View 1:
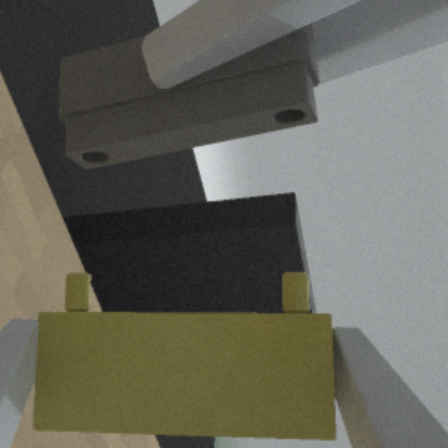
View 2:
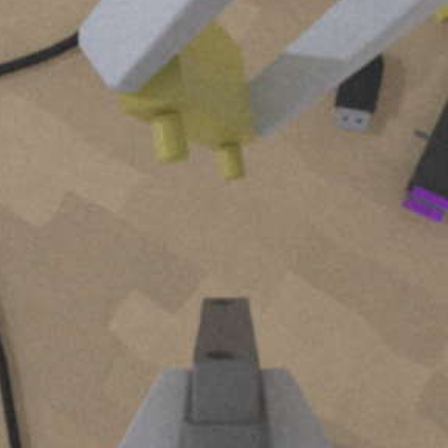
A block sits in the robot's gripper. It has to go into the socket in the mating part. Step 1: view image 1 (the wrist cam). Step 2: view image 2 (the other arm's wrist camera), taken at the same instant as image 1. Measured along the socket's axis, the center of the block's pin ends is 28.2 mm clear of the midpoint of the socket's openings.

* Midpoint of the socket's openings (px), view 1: (187, 138)
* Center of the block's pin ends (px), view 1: (184, 272)
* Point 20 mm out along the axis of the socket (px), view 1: (192, 227)
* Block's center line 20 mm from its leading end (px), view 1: (183, 375)
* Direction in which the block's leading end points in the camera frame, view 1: [0.01, -0.98, 0.21]
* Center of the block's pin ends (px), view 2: (209, 172)
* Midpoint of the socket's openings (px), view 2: (225, 323)
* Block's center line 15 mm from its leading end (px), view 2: (196, 94)
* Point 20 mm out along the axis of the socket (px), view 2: (225, 216)
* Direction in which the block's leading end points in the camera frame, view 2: [0.16, 0.98, -0.07]
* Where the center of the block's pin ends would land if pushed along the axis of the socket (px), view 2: (209, 320)
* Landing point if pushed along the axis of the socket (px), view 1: (177, 147)
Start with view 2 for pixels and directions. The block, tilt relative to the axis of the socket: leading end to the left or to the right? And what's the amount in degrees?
9 deg right
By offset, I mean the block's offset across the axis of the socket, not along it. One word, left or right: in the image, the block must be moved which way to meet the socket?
right
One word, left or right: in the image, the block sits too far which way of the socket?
left
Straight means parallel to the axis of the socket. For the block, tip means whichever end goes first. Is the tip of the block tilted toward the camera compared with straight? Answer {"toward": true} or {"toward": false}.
{"toward": true}
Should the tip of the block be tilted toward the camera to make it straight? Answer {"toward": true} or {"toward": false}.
{"toward": false}
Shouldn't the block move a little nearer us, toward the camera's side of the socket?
Yes
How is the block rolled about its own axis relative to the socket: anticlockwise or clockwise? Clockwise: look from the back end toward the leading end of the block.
Clockwise
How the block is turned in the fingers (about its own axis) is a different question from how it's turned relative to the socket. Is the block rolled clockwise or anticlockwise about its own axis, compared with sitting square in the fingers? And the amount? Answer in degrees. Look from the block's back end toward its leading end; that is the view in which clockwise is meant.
8 deg anticlockwise
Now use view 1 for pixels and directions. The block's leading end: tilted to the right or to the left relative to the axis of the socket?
Right
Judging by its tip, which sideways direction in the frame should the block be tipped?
Left
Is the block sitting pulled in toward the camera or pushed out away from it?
Pushed out away from the camera, 4 mm.
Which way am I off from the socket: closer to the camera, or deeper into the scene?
Deeper into the scene.
